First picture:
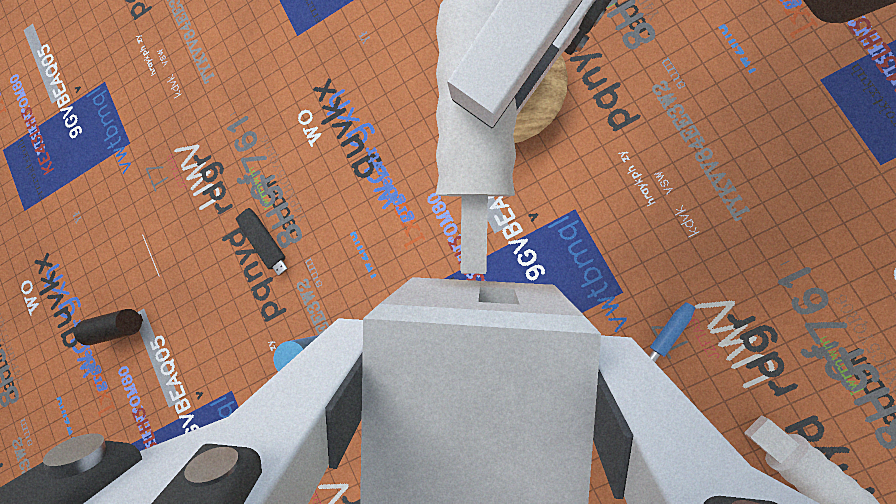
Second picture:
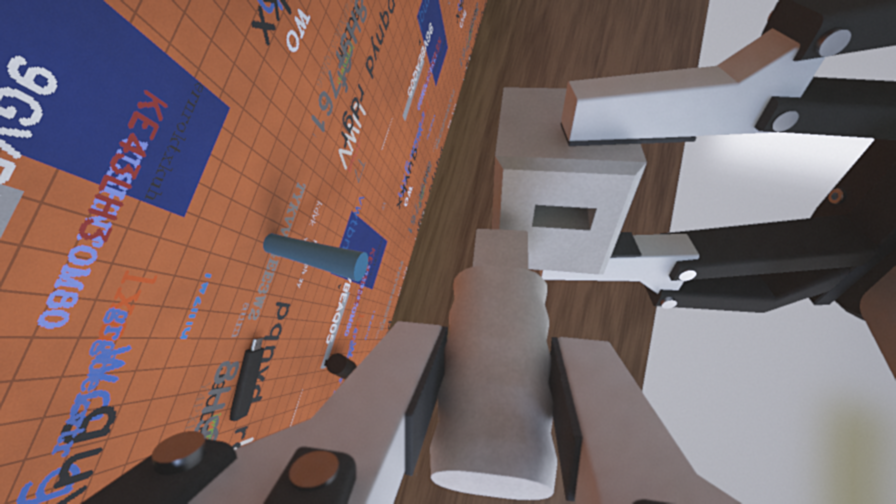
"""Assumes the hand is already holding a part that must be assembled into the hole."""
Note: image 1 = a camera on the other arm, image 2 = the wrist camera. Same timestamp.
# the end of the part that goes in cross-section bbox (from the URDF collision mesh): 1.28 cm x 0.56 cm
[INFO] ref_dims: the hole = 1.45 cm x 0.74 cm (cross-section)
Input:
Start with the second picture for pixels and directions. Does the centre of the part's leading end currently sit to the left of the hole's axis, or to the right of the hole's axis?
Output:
left
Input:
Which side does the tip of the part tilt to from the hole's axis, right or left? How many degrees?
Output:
left, 1 degree
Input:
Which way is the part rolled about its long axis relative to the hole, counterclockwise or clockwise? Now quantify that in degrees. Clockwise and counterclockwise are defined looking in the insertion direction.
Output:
counterclockwise, 1 degree
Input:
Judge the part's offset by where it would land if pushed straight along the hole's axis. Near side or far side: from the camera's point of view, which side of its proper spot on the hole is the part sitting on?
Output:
Far side
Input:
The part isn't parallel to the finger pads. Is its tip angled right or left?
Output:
left
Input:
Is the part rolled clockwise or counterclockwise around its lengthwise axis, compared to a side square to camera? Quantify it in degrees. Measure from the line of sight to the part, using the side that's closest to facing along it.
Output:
0 degrees
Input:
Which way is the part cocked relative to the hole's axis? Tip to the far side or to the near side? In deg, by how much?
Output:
near side, 2 degrees
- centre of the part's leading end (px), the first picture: [473, 269]
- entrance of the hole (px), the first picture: [497, 294]
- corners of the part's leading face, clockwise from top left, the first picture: [463, 264], [485, 265], [485, 273], [461, 273]
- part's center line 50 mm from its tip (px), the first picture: [477, 44]
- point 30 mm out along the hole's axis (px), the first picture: [505, 138]
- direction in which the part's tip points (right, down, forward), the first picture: [-0.01, 0.99, 0.12]
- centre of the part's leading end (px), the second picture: [501, 237]
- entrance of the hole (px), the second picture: [563, 217]
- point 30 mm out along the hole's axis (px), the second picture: [570, 320]
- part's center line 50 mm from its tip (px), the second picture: [492, 445]
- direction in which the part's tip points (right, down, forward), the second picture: [0.12, -0.74, 0.66]
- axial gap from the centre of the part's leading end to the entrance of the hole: 2.9 mm
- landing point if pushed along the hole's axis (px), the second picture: [502, 229]
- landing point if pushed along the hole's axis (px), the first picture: [473, 281]
